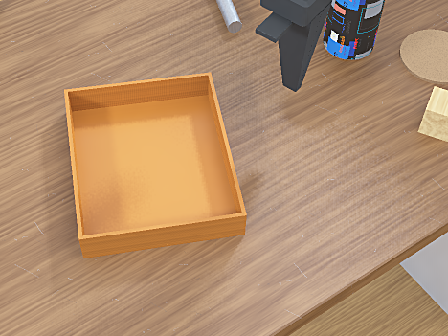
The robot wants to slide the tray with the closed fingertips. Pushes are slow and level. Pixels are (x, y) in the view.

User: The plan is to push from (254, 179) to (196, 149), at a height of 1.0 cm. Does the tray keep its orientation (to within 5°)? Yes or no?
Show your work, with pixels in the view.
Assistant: In the view, it goes mostly left.
The center of mass is at (151, 164).
The push's line passes above the center of mass.
Pushing left, above the center of mass, turns it counterclockwise.
Answer: No
